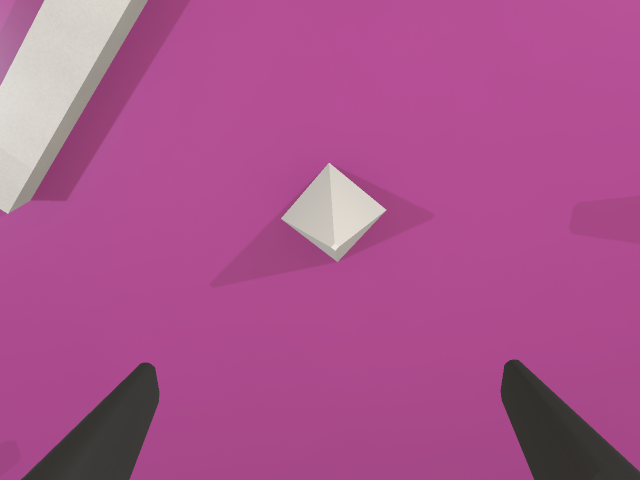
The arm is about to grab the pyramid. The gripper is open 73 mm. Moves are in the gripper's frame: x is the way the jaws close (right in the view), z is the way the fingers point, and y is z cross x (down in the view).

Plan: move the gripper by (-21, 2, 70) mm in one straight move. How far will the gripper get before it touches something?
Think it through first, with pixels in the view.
Path of the gripper's tip: (329, 379) to (266, 253)
Height above the table: 104 mm to 35 mm
Nothing is in the way.
Answer: All the way

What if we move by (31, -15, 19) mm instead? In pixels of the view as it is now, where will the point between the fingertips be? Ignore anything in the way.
(461, 275)

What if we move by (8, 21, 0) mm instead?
(367, 453)

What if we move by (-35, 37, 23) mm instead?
(206, 433)

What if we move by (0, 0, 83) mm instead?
(327, 232)

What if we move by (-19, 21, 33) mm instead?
(262, 365)

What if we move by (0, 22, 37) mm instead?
(328, 357)

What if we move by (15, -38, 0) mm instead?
(410, 210)

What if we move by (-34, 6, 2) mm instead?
(174, 399)
